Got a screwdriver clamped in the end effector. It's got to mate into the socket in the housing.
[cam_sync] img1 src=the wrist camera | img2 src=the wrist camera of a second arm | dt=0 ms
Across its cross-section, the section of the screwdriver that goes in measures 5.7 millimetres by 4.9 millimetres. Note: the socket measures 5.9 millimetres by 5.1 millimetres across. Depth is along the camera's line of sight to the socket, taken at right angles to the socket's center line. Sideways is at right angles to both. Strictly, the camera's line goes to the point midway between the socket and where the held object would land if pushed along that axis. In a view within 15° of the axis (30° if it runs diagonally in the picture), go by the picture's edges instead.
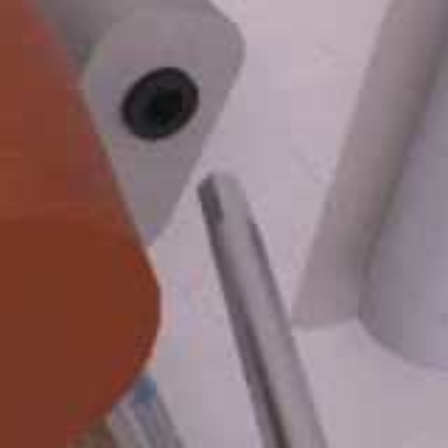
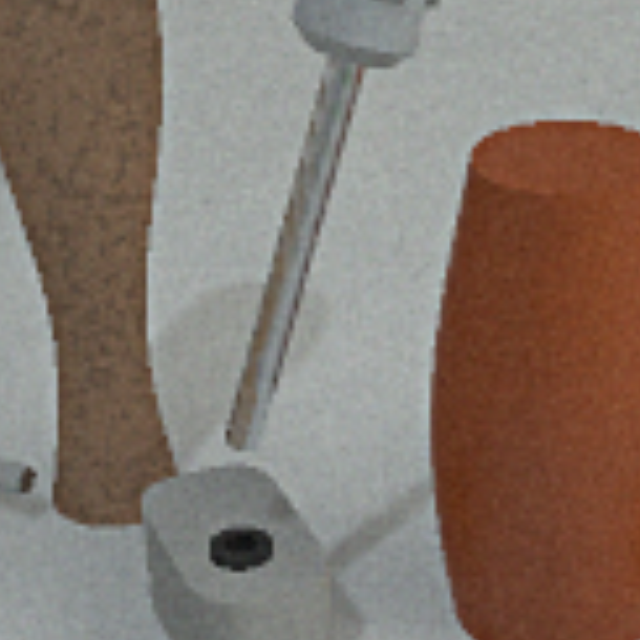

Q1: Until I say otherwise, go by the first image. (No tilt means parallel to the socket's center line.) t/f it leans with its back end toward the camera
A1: true
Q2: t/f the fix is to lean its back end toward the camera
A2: false
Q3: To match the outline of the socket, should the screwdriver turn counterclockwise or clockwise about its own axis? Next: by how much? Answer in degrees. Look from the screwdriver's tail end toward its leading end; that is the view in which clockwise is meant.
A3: clockwise, 16 deg
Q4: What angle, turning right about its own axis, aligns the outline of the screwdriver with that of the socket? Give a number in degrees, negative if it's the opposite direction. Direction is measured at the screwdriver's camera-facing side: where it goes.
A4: 16
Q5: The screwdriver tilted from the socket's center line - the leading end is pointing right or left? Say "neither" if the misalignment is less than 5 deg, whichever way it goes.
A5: right
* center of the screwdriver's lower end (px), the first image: (219, 188)
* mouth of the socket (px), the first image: (163, 108)
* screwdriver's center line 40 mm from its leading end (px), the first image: (287, 418)
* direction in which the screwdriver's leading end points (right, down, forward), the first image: [0.03, -0.58, 0.82]
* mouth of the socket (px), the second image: (240, 543)
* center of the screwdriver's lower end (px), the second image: (240, 445)
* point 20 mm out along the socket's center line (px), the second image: (232, 434)
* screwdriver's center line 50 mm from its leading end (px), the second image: (326, 135)
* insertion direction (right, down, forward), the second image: [0.04, 0.86, 0.51]
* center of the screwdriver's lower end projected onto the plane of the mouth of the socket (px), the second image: (247, 540)
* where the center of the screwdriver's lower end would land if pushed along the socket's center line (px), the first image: (154, 110)
